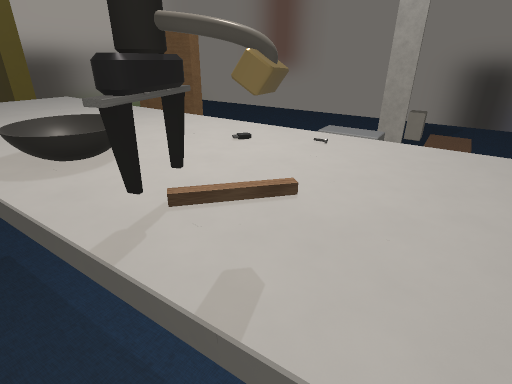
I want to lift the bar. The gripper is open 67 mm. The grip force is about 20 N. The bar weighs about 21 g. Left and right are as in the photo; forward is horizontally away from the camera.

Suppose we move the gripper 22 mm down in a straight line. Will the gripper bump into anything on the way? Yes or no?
No
